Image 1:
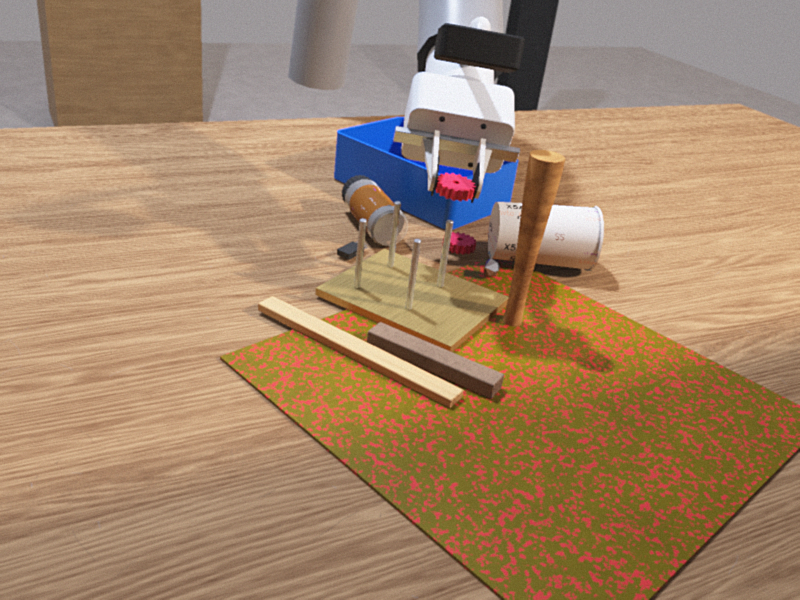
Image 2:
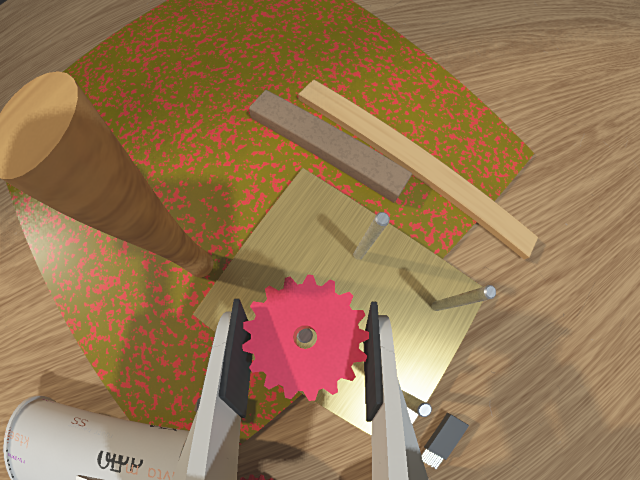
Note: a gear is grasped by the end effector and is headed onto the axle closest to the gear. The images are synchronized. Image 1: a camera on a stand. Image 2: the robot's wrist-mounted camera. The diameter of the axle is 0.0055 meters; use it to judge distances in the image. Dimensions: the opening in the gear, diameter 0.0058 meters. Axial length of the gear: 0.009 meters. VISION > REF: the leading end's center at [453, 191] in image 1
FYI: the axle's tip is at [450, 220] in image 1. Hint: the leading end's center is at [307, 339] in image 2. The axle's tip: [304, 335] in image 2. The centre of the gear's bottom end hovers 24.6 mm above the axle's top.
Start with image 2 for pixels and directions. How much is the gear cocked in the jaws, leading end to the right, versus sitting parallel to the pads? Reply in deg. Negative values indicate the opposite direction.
0
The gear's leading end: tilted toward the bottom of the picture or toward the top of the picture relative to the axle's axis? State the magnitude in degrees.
Down, 4 degrees
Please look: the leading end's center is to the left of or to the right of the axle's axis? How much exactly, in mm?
Right, 0.6 mm
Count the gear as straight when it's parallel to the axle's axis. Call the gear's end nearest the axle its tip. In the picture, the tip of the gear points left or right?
right
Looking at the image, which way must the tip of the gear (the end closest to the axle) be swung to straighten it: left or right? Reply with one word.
left
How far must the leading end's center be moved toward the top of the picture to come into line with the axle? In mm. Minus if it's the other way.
+1.0
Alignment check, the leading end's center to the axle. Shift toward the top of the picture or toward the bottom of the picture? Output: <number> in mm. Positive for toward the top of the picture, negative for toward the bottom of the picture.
+1.0
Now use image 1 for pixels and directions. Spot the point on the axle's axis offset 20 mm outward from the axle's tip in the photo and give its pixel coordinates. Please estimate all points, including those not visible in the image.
[453, 197]
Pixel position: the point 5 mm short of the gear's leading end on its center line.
[455, 186]
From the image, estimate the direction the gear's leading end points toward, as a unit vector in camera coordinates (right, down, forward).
[-0.18, 0.82, 0.55]
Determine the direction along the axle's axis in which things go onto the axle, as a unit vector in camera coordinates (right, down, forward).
[-0.11, 0.86, 0.49]
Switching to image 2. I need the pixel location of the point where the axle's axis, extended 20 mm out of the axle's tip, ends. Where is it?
[304, 335]
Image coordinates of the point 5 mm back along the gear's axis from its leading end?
[305, 337]
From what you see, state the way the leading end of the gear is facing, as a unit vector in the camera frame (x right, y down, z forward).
[0.00, 0.35, 0.94]
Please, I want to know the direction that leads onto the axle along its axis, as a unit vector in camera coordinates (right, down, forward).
[-0.07, 0.28, 0.96]
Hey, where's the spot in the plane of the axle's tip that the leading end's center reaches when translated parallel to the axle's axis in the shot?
[306, 338]
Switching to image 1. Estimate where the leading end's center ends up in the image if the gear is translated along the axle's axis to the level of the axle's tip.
[449, 220]
